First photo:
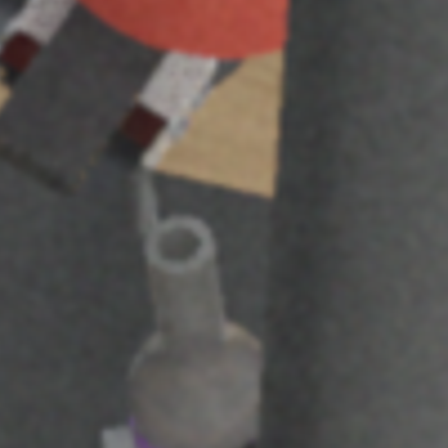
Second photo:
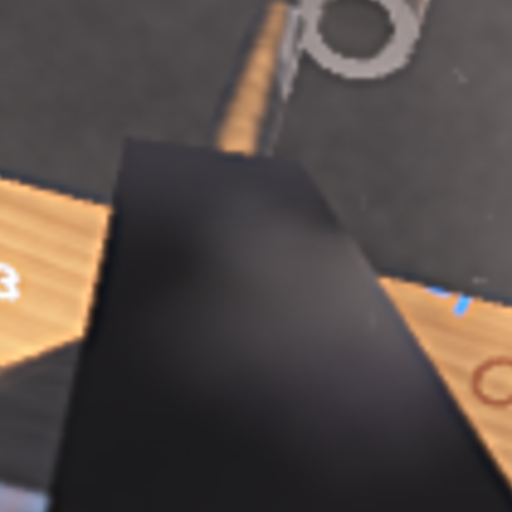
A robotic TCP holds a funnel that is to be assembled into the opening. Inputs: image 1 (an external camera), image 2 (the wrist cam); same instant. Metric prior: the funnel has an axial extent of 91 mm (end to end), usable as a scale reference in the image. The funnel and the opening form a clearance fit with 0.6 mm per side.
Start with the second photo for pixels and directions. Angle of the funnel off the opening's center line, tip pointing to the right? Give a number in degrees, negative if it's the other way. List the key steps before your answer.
Tip at [278, 25]
10 mm back along its center line: [259, 80]
If it were straight, that would be at [253, 74]
The difference has a component of 7.8 px to the right
At about 9.53 px/mm, that's 7.8 / 9.53 = 0.8 mm
Its back end leans asin(0.8 / 10) = 5° that way, so its tip points to the left
So: -5
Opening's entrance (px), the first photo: [178, 244]
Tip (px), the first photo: [140, 221]
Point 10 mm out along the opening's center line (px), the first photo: [174, 215]
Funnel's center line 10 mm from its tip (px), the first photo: [138, 195]
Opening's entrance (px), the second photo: [355, 26]
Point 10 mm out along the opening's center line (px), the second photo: [336, 75]
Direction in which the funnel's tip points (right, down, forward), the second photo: [0.28, -0.59, 0.75]
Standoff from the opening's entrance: 4.0 mm
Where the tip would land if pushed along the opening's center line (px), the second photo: [286, 7]
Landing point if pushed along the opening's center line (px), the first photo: [142, 233]
